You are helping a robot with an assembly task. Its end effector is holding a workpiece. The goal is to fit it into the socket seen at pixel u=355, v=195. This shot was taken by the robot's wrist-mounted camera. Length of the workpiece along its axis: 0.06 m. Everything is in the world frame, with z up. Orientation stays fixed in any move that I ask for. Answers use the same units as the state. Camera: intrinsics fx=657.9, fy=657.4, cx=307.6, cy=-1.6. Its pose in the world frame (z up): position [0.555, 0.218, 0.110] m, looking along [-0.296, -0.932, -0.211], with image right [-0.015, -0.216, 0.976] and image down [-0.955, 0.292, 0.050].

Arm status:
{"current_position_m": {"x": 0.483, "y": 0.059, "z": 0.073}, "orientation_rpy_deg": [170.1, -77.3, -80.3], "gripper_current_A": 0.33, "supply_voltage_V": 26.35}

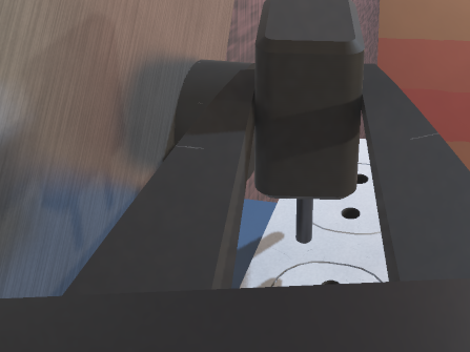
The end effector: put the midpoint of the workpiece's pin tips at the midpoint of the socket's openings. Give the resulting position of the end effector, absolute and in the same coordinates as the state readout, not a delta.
{"x": 0.476, "y": 0.035, "z": 0.084}
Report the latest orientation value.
[170.1, -77.3, -80.3]
